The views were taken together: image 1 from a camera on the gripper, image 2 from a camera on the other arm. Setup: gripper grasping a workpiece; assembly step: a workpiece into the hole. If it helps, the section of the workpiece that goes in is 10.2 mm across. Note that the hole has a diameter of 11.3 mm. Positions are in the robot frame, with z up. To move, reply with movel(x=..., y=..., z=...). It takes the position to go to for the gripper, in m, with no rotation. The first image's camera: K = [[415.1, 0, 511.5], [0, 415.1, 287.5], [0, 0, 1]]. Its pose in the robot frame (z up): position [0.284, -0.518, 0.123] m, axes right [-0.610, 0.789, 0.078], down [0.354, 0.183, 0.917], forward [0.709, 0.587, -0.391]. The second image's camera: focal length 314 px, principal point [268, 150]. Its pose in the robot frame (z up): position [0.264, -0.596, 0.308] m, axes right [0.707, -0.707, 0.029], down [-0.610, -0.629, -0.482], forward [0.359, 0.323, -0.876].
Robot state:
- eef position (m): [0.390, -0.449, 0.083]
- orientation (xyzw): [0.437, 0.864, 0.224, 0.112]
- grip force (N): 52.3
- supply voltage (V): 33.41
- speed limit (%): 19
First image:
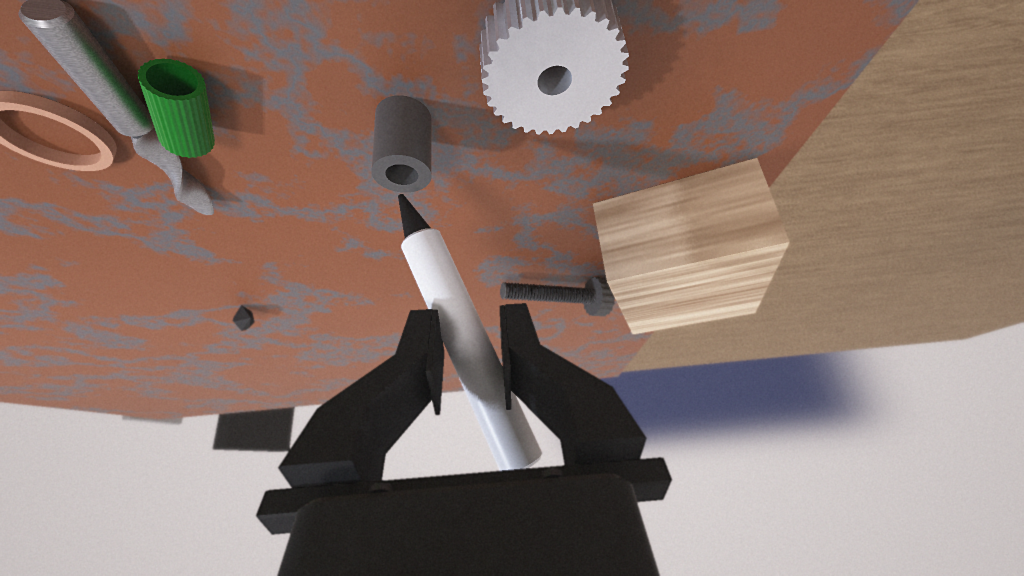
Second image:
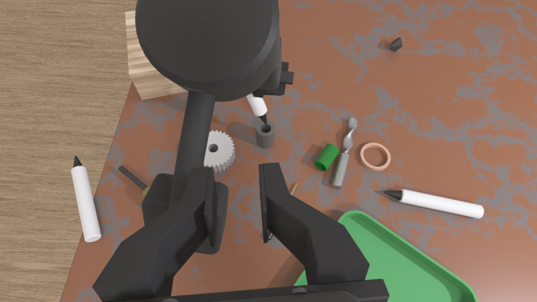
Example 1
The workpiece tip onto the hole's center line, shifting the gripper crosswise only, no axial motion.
movel(x=0.390, y=-0.449, z=0.083)
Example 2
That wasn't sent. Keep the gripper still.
movel(x=0.390, y=-0.449, z=0.083)
